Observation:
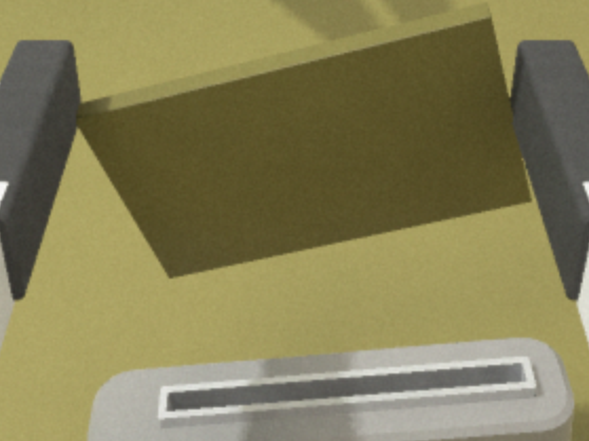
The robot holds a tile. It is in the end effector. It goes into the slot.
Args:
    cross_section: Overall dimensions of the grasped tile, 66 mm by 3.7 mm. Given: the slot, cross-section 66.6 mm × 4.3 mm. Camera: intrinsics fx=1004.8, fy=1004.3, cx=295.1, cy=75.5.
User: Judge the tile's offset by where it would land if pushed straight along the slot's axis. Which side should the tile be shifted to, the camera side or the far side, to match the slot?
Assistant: The camera side, 10.3 mm.
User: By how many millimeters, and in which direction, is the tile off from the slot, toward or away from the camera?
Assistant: 10.3 mm away from the camera
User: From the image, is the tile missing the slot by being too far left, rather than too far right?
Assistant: No
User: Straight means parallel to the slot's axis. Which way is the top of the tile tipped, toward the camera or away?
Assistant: toward
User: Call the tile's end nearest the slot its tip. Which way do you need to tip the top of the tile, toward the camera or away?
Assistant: away
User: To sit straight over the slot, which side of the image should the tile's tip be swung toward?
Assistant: Left
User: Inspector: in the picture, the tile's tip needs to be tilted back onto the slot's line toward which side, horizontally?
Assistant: Left
